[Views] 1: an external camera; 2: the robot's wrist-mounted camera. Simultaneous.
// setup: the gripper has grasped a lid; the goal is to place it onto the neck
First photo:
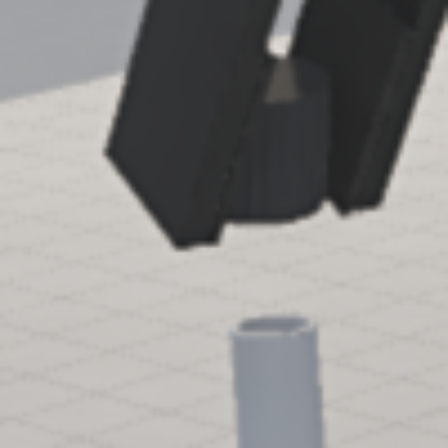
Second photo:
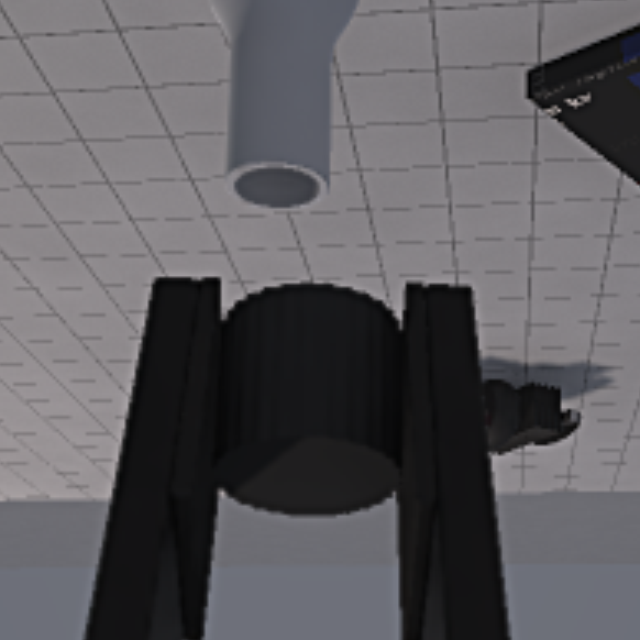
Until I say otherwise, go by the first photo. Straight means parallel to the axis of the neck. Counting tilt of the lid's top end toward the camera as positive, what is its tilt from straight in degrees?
8°
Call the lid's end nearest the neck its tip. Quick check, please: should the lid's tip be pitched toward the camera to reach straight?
Yes
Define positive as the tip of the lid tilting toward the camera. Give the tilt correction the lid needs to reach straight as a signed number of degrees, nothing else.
8
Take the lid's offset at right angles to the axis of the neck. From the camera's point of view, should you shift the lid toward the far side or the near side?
The far side
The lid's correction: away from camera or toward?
Away from the camera.
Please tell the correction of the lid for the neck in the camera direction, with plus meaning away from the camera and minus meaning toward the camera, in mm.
+4.9 mm
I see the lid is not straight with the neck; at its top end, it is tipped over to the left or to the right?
It is tipped to the right.
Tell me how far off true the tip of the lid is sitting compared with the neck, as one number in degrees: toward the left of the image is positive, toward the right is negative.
6°
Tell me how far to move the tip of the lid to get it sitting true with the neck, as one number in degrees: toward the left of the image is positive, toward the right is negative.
-6°
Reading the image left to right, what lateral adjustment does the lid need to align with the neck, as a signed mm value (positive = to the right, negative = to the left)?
+1.3 mm
